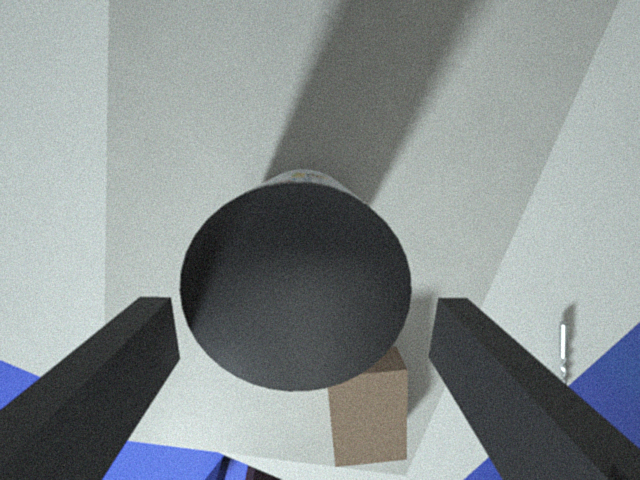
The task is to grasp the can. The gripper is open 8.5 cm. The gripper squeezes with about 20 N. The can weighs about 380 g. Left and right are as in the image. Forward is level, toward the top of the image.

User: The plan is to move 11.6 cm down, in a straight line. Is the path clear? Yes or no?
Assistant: No
